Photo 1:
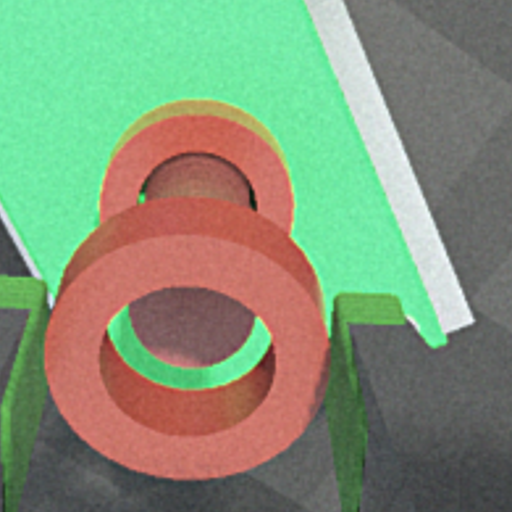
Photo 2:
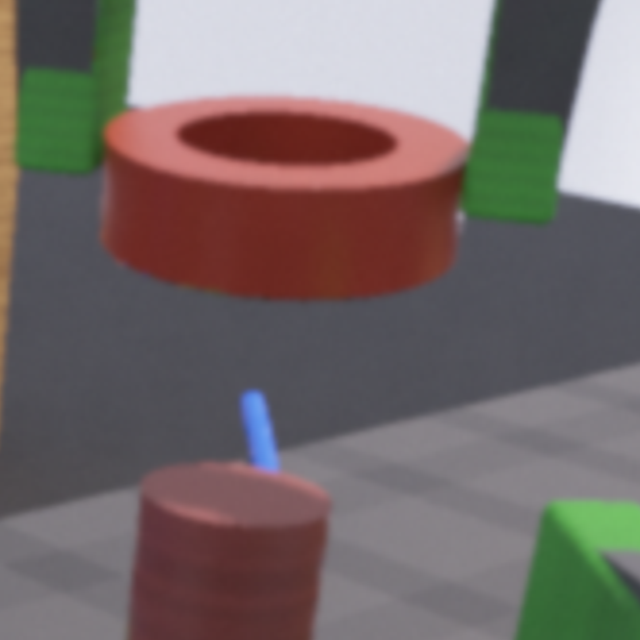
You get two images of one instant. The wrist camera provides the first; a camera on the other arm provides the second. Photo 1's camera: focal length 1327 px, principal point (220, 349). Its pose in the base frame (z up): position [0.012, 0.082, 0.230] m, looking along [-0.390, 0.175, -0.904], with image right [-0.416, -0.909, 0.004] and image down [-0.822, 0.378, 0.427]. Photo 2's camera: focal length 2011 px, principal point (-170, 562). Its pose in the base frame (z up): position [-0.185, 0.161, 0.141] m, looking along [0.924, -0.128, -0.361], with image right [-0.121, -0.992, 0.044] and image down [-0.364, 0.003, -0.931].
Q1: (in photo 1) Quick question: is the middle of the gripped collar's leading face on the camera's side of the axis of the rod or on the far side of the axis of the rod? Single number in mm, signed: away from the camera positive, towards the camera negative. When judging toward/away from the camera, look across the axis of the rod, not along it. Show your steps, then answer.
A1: Photo 1: leading end at (190, 318), rod at (193, 310)
Photo 2: leading end at (275, 245), rod at (236, 493)
Let g be the gap along the axis, d the offset away from photo 1's camera, and s the offset to the right in photo 1
s ≈ -0.2 mm
In photo 1 it looks 0.8 mm out along the axis: 0.4 g + 0.92 d = 0.8
In photo 2 it looks 19.5 mm out along the axis: 0.95 g - 0.31 d - 0.04 s = 19.5
Solving: g = 18.2 mm, d = -7.1 mm
Final answer: -7.1
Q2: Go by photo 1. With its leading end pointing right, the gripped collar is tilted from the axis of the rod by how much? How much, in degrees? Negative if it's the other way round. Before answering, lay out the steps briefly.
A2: Leading end at (190, 318)
10 mm back along its center line: (186, 373)
If it were straight, that would be at (188, 362)
The difference has a component of 1.6 px left
At about 10.75 px/mm, that's 1.6 / 10.75 = 0.1 mm
Its back end leans asin(0.1 / 10) = 1° that way, so its leading end points right
Final answer: +1
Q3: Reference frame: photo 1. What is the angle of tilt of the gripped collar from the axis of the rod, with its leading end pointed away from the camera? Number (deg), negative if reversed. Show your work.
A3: If it were straight, the gripped collar would be seen about 24° from end-on
It's seen about 30° from end-on
Its back end leans 30 - 24 = 6° away from the camera, so its leading end points towards the camera
Final answer: -6
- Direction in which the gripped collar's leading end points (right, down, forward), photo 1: [0.02, -0.52, 0.85]
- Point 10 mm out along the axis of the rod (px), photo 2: (251, 369)
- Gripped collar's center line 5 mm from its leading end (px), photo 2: (281, 181)
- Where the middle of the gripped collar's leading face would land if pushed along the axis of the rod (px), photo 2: (247, 467)
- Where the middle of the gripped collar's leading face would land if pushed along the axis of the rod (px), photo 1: (193, 252)
